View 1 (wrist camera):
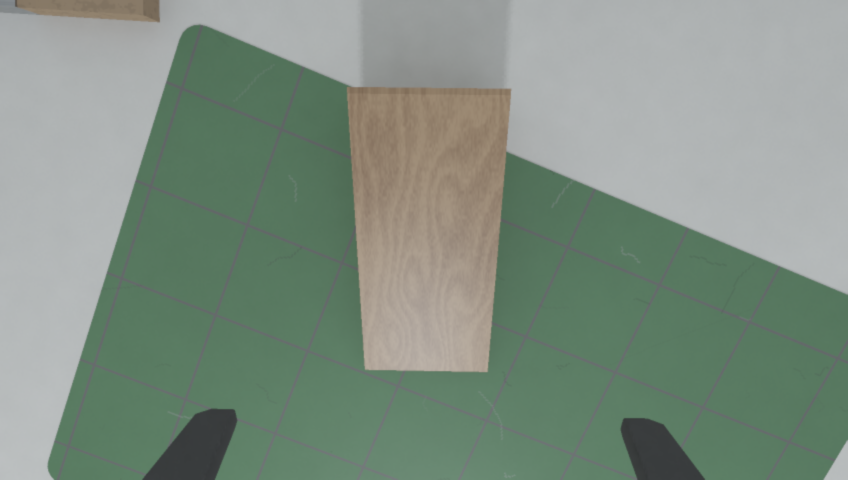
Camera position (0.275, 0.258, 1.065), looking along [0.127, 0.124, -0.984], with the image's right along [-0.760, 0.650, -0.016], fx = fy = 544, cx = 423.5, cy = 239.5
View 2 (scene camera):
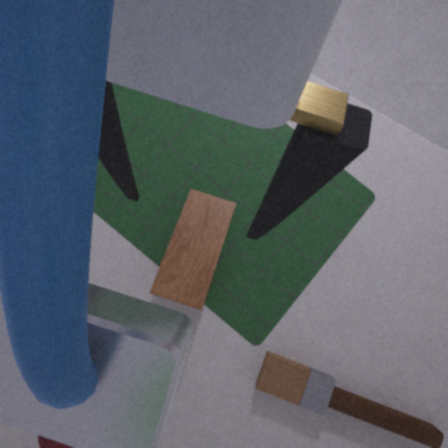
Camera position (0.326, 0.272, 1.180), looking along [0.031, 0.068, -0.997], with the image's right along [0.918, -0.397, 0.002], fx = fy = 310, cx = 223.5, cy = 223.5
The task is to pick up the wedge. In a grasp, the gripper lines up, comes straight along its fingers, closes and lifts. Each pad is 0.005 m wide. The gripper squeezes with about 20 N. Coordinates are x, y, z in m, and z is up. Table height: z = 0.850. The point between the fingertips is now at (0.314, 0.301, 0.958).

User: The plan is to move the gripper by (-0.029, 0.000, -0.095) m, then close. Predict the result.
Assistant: A finger hits the wedge on the way in.
